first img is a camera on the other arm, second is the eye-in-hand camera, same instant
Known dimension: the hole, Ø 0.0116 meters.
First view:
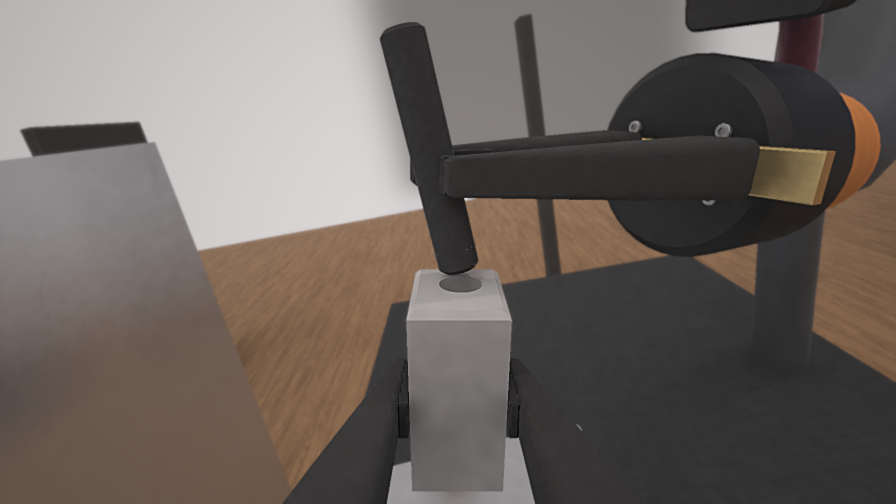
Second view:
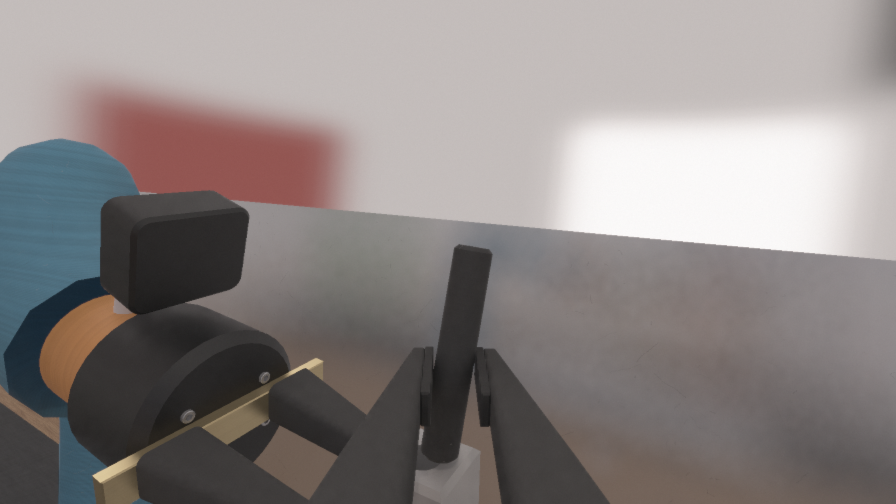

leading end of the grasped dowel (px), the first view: (459, 268)
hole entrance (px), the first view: (460, 283)
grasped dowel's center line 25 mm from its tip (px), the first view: (438, 180)
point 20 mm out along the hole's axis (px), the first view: (461, 210)
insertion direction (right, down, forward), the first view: [0.00, 0.95, 0.32]
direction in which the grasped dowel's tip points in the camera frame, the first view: [0.23, 0.94, 0.26]
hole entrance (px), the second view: (423, 456)
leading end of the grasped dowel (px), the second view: (438, 455)
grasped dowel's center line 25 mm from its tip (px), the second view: (452, 372)
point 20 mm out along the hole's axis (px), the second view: (423, 396)
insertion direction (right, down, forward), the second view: [-0.01, 0.98, 0.22]
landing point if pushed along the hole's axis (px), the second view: (438, 462)
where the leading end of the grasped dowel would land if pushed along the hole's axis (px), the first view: (459, 276)
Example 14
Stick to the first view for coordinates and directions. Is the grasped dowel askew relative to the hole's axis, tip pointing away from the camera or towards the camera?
towards
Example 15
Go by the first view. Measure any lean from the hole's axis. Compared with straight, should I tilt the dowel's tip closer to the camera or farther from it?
Farther from the camera.
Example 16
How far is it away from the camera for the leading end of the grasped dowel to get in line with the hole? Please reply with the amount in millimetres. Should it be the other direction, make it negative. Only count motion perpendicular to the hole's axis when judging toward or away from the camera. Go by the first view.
-5
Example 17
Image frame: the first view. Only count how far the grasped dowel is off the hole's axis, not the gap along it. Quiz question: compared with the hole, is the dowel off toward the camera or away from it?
Away from it
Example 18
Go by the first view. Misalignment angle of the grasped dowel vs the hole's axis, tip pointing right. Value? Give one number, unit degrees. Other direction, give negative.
13.5
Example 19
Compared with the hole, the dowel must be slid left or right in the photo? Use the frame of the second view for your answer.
Left
